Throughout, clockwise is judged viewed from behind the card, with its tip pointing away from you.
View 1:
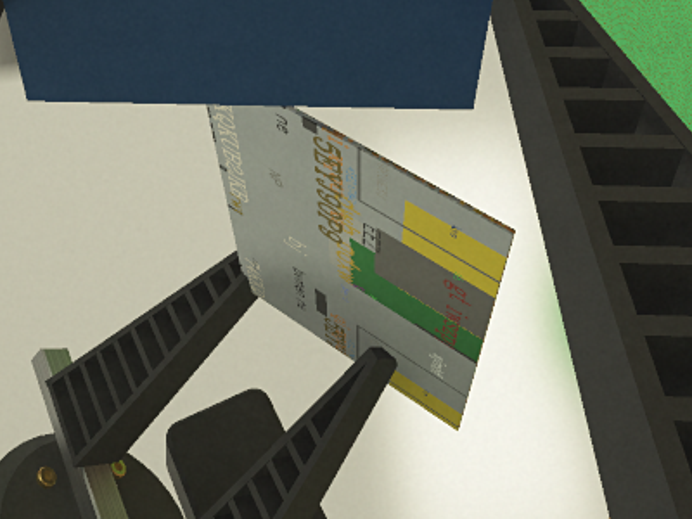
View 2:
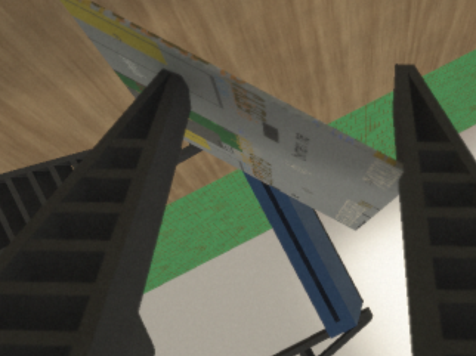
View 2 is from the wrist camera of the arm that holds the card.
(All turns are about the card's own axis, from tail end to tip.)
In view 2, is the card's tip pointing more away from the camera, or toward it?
Away
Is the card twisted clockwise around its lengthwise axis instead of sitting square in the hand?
Yes
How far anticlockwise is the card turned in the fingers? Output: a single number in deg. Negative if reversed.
-27
